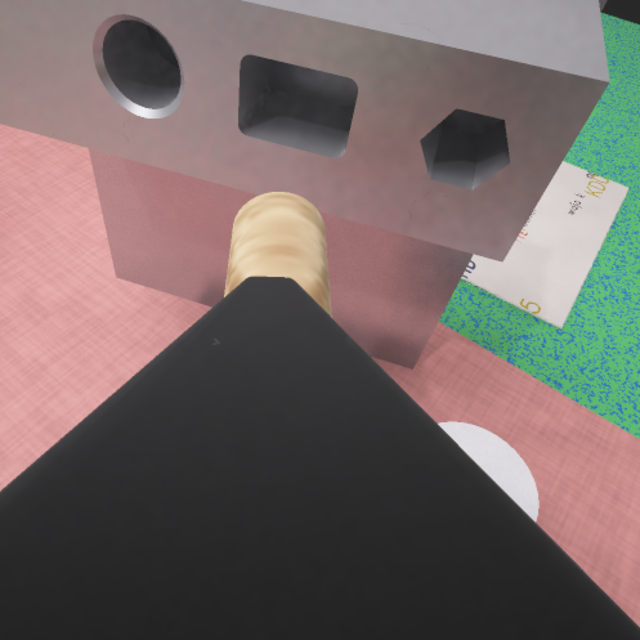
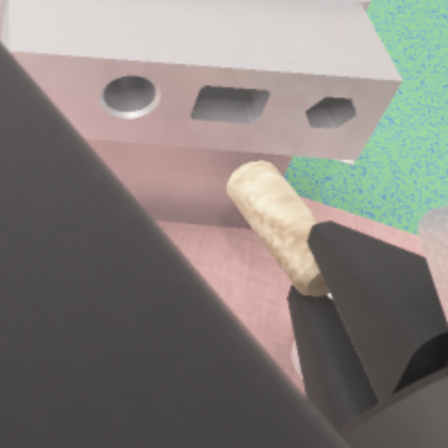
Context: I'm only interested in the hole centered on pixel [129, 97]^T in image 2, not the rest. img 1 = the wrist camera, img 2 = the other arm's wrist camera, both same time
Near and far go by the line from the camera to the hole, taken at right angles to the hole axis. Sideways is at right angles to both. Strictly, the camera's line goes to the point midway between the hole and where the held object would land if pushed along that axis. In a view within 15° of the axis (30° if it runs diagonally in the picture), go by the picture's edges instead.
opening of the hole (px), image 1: (138, 70)
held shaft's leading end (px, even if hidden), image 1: (278, 227)
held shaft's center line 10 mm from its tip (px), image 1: (277, 264)
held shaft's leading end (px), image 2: (247, 176)
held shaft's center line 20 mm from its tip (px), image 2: (288, 228)
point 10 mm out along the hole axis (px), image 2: (134, 121)
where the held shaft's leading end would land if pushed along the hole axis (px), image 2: (234, 129)
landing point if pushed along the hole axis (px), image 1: (309, 166)
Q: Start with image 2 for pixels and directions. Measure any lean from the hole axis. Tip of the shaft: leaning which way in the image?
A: Left
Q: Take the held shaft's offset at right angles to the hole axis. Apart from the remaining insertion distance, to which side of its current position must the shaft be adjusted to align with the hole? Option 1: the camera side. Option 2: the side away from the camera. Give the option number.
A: 1
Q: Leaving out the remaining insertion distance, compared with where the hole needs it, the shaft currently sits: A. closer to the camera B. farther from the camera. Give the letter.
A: B
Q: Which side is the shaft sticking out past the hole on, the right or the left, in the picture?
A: right
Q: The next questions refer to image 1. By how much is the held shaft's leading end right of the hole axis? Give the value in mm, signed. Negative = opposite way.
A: 33.6
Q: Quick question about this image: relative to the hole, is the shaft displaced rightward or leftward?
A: It's displaced rightward.
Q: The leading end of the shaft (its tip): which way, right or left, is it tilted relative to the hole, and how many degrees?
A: Left, 11°
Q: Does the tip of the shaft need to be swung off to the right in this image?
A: Yes.
